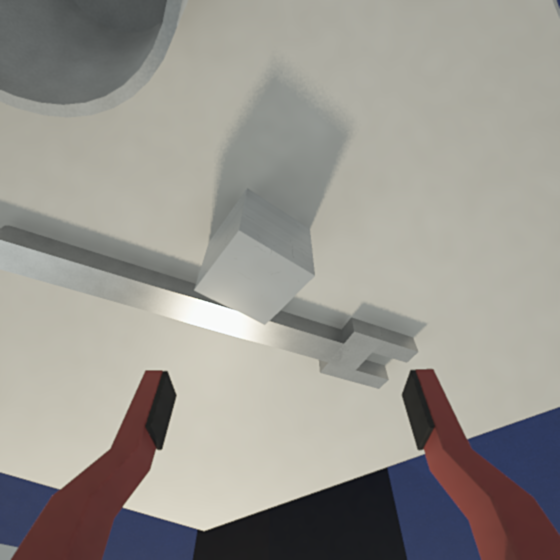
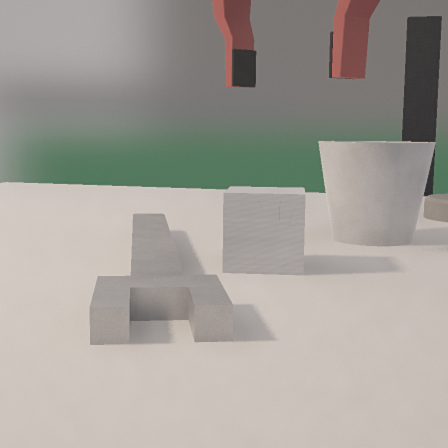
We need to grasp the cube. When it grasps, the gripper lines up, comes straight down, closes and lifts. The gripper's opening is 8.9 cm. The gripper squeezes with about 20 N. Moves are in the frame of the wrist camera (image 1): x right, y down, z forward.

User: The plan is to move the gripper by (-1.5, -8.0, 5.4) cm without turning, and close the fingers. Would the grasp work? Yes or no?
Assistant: No

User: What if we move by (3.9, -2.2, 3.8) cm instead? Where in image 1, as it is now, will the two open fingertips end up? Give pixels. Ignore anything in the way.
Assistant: (276, 315) and (457, 314)

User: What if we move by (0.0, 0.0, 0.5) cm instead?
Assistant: (176, 378) and (400, 377)

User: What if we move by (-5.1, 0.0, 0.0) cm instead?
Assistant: (41, 382) and (271, 382)

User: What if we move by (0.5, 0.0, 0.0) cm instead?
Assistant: (186, 382) and (418, 382)

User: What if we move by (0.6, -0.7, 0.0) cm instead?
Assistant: (187, 364) and (419, 362)

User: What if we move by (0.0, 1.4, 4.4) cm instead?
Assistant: (199, 385) and (373, 384)

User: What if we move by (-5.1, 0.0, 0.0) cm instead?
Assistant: (41, 382) and (271, 382)

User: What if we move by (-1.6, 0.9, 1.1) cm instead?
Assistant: (143, 397) and (357, 396)
